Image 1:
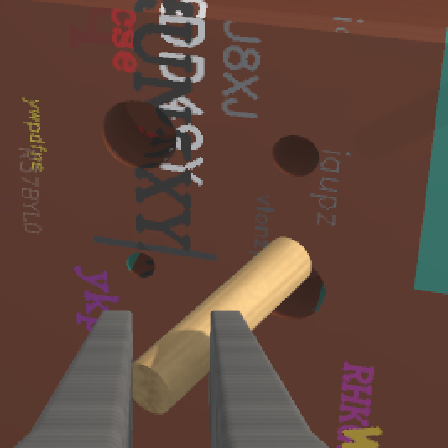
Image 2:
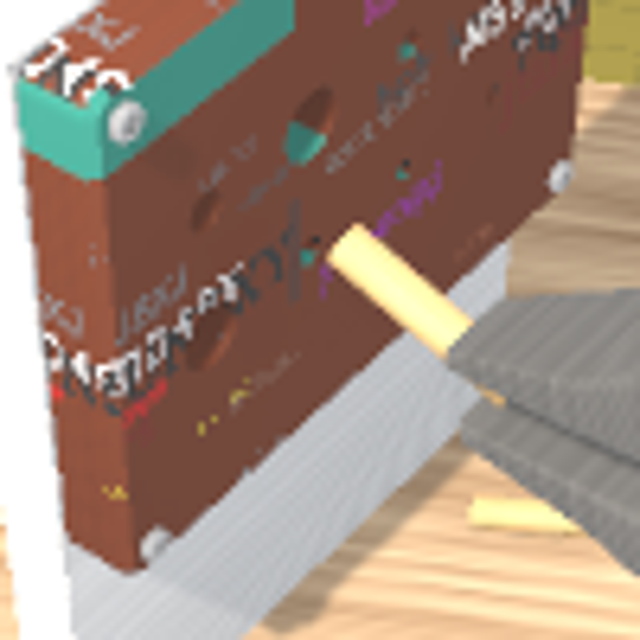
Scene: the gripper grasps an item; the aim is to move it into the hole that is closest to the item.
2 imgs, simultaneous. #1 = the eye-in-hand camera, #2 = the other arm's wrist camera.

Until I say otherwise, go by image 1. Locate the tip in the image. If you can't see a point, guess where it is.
[289, 259]

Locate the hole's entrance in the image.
[295, 156]

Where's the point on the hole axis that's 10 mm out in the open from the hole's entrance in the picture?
[281, 192]

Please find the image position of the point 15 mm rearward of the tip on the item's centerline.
[221, 322]

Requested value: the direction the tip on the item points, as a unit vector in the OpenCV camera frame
[0.59, -0.41, 0.70]

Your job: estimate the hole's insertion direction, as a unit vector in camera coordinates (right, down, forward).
[0.27, -0.47, 0.84]

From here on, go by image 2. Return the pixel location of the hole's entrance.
[206, 211]

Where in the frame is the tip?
[344, 243]

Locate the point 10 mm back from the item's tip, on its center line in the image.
[403, 293]

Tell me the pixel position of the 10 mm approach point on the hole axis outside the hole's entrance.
[265, 242]

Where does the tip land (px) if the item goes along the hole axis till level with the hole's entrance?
[220, 181]

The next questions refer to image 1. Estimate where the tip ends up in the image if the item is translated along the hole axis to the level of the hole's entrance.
[316, 178]

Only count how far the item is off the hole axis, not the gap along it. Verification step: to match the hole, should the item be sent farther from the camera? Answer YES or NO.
NO

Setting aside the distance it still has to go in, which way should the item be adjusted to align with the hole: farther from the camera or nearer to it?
Nearer

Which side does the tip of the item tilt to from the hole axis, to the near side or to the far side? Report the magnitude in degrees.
6 degrees to the near side

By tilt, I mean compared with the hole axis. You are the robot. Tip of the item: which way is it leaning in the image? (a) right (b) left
a

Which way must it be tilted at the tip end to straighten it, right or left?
left

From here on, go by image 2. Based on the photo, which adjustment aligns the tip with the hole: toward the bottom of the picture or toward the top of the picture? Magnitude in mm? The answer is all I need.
4 mm down

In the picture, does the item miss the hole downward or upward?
It misses upward in the picture.

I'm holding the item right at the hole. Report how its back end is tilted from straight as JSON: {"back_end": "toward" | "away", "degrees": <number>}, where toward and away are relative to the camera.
{"back_end": "away", "degrees": 16}

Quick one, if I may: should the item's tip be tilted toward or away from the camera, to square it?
Away
